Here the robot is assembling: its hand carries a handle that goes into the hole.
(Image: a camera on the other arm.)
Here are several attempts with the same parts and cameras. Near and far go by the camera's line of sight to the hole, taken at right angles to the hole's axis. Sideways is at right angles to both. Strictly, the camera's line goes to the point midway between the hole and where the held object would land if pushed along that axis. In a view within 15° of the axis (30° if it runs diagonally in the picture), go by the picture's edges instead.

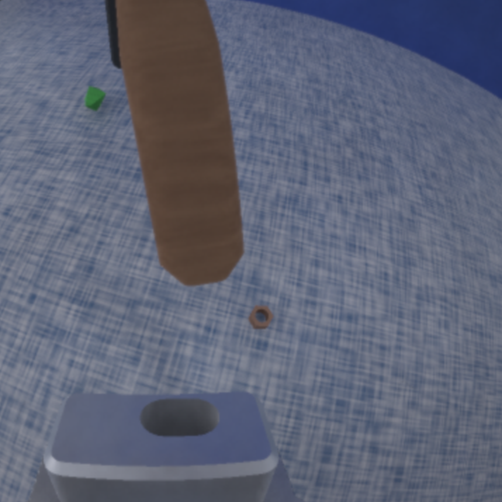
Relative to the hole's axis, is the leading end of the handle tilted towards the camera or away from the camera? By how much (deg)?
6 deg away

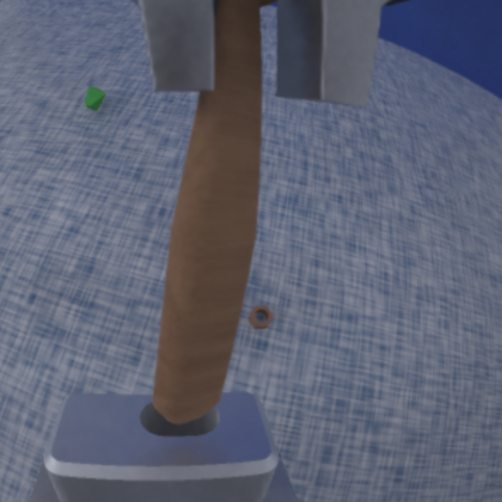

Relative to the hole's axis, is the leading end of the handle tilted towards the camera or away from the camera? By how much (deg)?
1 deg towards

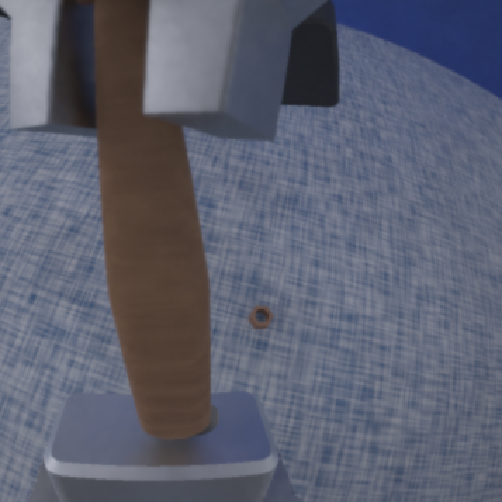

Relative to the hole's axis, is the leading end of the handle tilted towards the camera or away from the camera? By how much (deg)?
10 deg away

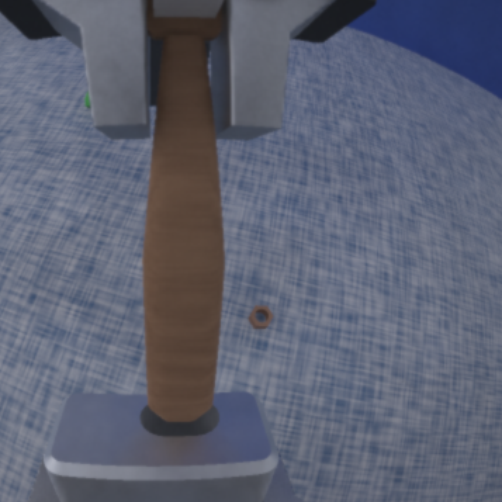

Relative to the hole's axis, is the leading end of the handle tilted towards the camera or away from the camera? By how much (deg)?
0 deg

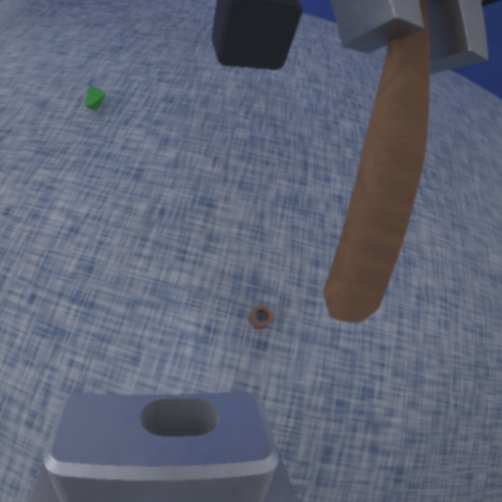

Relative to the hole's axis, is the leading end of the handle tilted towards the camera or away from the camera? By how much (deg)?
5 deg towards

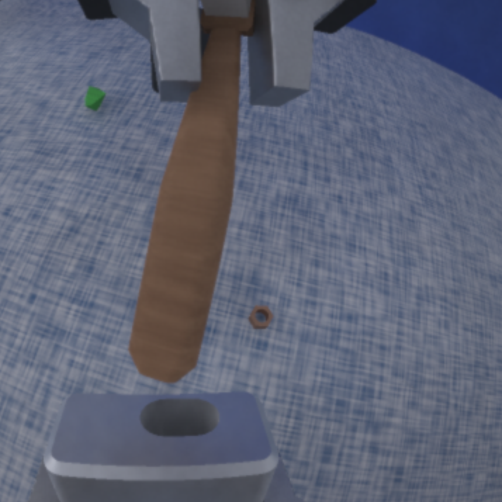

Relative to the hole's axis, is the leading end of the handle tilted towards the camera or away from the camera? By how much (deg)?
16 deg towards

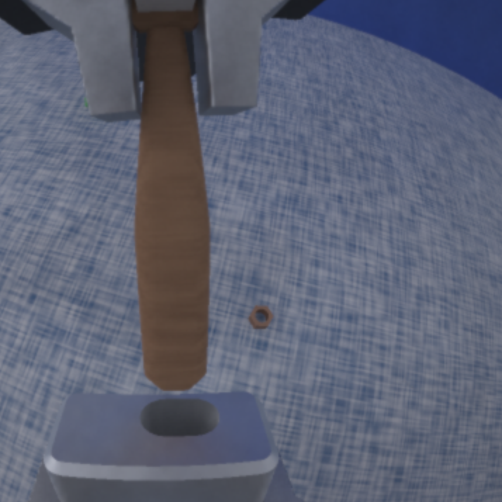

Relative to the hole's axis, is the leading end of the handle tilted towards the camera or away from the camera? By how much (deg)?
0 deg
